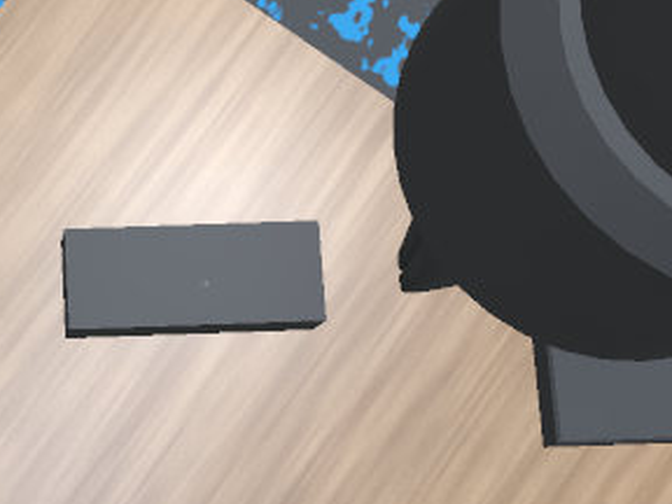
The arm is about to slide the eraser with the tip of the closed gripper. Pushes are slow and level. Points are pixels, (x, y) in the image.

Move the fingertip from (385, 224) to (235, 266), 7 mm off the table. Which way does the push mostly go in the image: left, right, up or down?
left

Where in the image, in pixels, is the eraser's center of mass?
(190, 280)

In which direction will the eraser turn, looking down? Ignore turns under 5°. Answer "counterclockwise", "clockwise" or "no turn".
no turn
